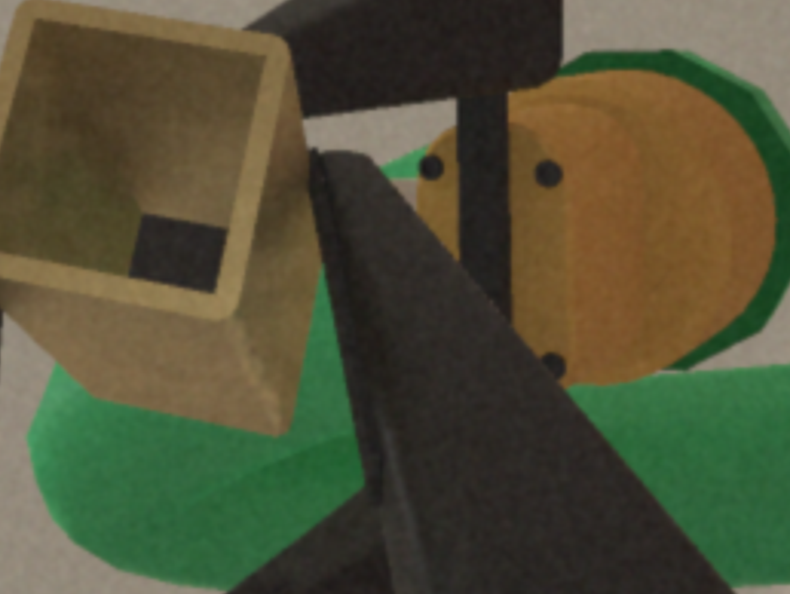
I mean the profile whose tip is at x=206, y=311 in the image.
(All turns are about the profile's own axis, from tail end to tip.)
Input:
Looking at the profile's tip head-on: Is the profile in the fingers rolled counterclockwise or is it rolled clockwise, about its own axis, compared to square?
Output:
counterclockwise
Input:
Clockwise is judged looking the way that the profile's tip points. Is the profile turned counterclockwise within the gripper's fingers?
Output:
no
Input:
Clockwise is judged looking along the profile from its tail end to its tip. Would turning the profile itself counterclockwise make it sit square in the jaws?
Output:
yes
